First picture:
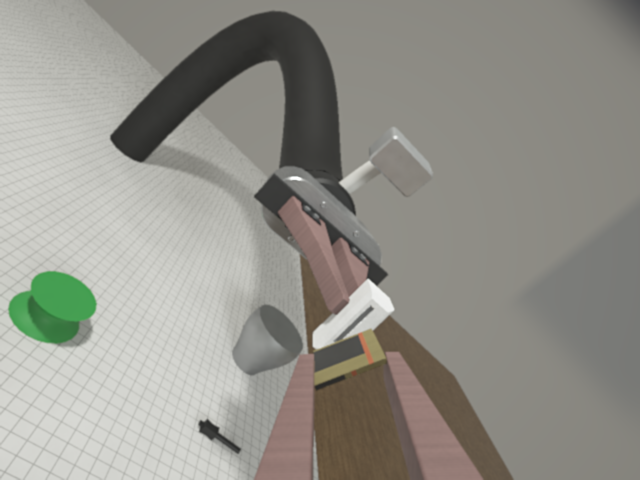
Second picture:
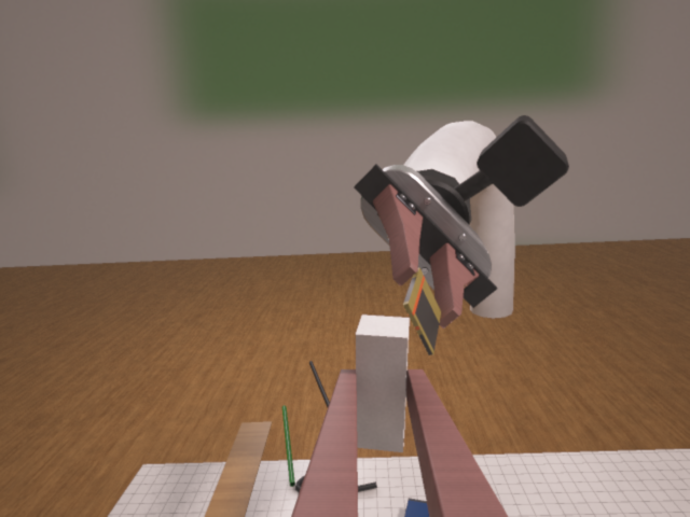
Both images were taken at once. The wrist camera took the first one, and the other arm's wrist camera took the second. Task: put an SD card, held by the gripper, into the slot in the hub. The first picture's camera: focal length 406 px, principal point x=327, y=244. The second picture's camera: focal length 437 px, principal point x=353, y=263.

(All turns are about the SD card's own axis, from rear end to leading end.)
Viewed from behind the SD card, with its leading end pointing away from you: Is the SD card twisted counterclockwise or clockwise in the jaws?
counterclockwise
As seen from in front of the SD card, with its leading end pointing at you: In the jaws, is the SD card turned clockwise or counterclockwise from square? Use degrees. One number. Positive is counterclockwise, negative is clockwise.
-20
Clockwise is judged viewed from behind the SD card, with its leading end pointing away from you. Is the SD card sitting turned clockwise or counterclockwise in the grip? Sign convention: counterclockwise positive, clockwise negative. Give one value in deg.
20
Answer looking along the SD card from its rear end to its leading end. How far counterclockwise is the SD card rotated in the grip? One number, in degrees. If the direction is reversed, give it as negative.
20
